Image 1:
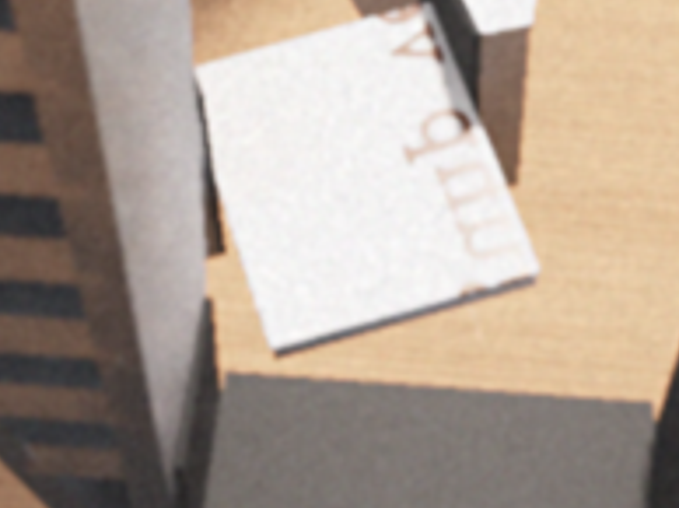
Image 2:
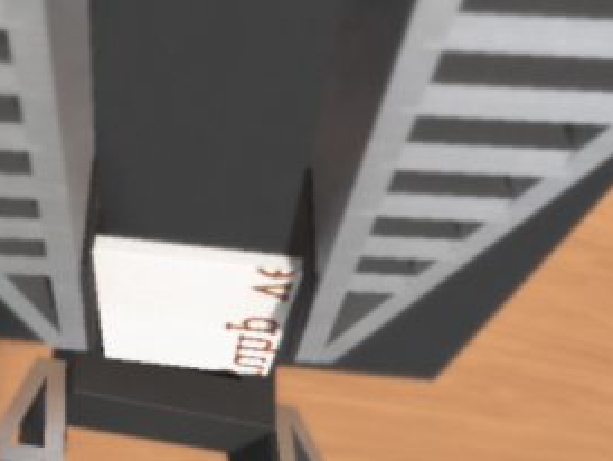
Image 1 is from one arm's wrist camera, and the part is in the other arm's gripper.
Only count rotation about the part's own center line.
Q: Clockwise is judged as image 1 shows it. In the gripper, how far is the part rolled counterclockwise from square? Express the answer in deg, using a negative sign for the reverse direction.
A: 3.8
